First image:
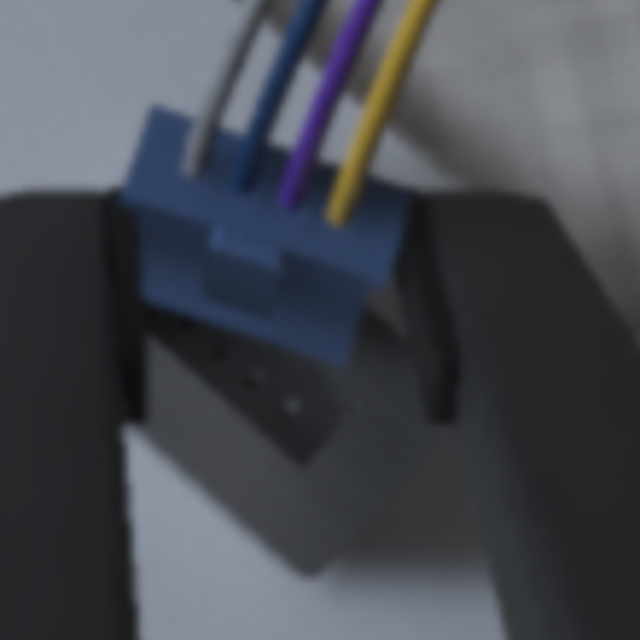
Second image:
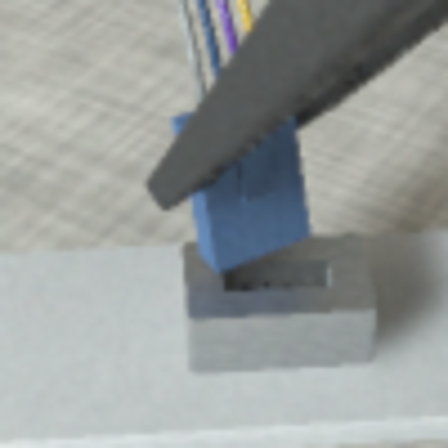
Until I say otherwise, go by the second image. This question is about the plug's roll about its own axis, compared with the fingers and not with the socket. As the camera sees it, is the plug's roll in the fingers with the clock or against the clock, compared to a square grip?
with the clock
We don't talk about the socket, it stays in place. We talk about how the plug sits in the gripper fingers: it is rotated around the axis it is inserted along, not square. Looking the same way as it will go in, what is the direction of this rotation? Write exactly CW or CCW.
CW
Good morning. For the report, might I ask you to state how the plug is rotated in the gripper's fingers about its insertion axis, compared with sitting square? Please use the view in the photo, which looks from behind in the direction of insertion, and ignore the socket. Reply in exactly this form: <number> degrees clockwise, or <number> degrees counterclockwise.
19 degrees clockwise
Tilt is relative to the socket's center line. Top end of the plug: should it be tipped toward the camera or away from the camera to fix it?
toward
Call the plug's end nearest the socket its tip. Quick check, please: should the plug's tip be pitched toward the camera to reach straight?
No
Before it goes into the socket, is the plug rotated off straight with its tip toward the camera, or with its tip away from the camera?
It's rotated with its tip toward the camera.
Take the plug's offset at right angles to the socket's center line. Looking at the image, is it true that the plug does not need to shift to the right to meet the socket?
No
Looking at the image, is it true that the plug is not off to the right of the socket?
Yes
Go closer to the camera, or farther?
Closer.
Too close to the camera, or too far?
Too far.
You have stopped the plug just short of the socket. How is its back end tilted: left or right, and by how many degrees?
Left, 8°
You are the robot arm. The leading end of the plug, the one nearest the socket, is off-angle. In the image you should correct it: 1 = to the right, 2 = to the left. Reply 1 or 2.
2
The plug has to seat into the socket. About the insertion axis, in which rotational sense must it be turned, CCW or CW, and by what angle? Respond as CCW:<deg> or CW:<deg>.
CW:22
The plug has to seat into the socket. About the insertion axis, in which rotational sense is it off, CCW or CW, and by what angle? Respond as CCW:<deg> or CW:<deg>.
CCW:22
